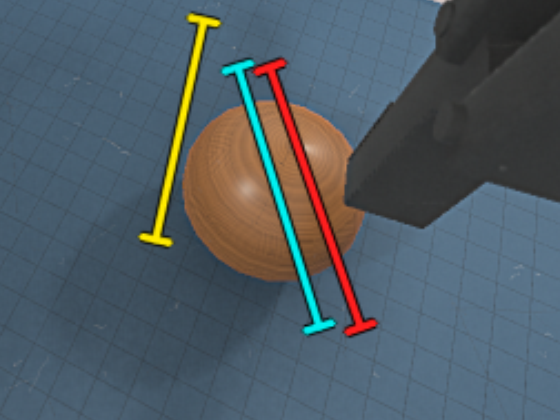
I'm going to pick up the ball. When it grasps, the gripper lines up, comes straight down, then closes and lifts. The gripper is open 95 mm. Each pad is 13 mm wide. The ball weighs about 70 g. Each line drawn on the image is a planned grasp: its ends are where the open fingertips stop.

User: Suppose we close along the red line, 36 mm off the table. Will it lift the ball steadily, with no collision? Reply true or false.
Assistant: true
